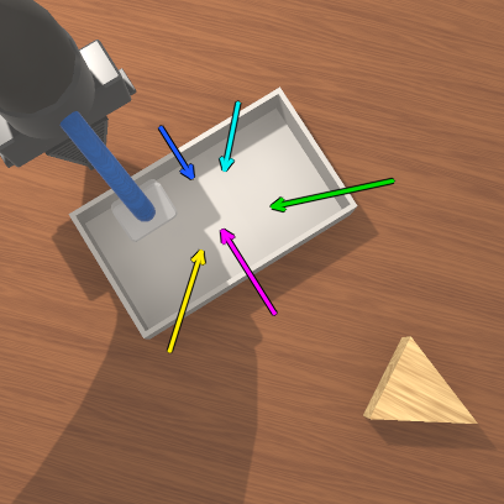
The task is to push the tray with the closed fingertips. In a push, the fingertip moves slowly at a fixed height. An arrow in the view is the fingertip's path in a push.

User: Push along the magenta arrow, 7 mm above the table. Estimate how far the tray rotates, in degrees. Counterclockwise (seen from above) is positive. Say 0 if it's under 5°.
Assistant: 0
